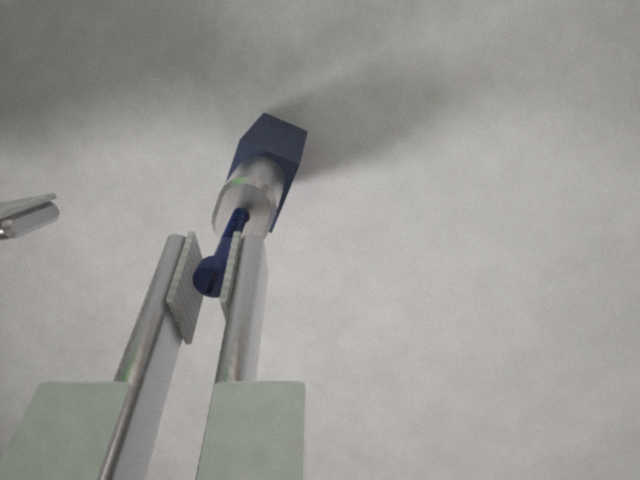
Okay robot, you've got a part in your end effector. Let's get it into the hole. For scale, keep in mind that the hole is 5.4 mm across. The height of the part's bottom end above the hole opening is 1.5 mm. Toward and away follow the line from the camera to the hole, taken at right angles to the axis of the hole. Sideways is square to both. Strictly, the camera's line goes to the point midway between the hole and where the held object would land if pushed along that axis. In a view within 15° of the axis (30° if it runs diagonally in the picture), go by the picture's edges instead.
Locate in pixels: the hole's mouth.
(241, 216)

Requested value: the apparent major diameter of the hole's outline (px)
17

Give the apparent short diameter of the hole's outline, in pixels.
15

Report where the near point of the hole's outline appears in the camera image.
(245, 209)

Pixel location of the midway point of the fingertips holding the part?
(220, 254)

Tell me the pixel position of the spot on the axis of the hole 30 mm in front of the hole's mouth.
(219, 262)

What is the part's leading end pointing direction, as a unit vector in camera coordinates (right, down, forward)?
[0.00, -0.47, 0.88]

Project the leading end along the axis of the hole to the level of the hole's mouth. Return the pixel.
(241, 212)

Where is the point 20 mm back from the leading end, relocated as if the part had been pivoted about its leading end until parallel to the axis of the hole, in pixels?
(226, 242)

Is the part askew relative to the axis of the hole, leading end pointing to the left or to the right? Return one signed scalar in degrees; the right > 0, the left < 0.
-2

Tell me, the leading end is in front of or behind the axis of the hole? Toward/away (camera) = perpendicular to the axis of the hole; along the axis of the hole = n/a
In front

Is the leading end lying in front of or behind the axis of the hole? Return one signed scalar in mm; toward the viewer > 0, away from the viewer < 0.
+1
